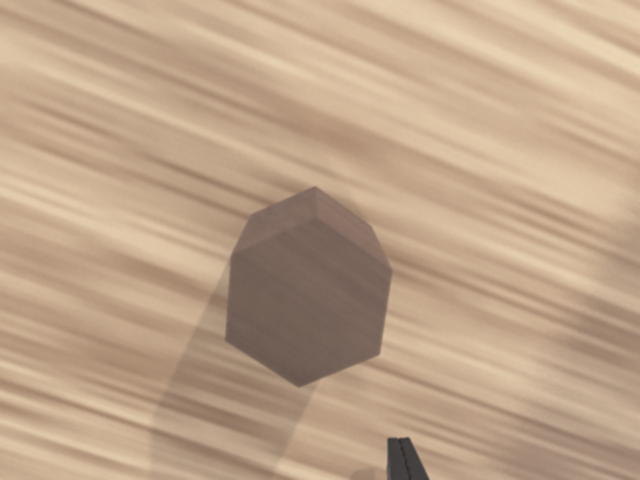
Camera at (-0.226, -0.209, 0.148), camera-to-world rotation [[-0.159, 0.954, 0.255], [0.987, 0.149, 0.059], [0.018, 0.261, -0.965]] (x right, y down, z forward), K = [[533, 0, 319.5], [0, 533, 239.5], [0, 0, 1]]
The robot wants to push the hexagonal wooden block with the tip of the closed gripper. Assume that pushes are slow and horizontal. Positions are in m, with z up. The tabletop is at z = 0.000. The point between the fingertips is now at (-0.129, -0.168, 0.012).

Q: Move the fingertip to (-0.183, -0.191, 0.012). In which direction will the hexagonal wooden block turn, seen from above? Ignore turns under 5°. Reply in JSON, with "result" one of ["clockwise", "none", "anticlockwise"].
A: {"result": "anticlockwise"}
